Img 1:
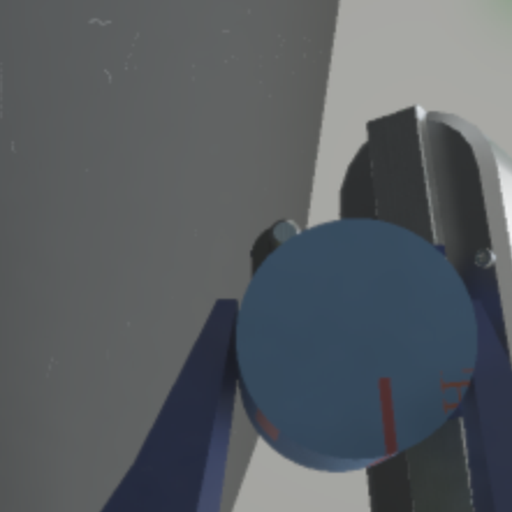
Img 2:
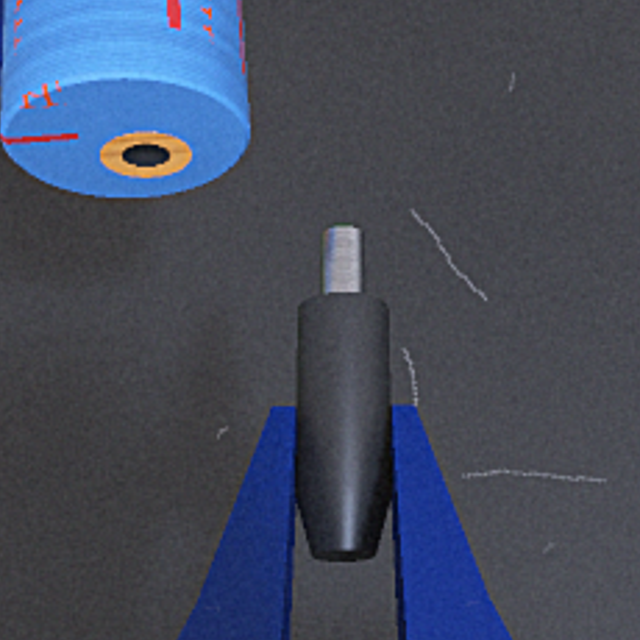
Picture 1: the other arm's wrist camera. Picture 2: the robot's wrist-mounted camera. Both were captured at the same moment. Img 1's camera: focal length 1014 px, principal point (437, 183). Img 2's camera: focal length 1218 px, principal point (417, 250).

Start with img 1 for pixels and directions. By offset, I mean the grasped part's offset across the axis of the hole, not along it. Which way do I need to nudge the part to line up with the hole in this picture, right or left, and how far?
Right, 5 mm
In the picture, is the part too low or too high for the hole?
It's too high in the picture.
